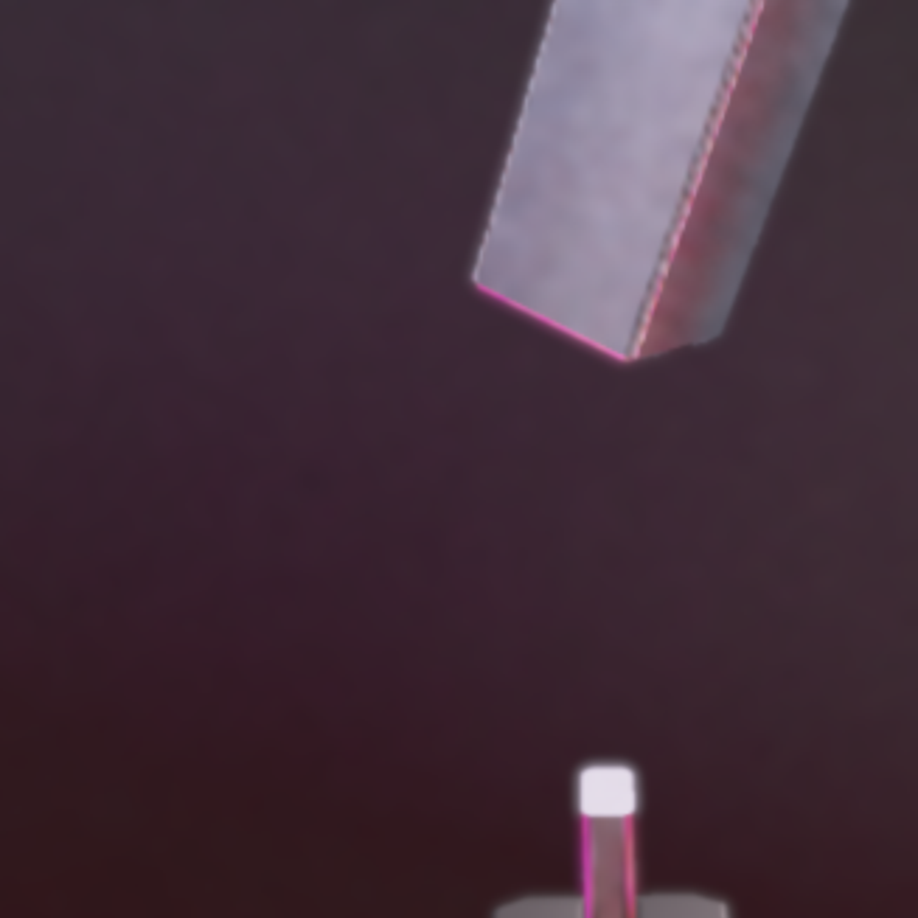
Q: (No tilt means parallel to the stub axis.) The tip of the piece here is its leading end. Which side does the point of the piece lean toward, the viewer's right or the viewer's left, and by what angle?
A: The viewer's left, 20°
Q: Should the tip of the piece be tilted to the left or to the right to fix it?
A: The tip should be tilted to the right.
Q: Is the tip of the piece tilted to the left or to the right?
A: The tip is tilted to the left.
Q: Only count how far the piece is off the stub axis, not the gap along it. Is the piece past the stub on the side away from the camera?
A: No
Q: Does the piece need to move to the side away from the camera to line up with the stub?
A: Yes
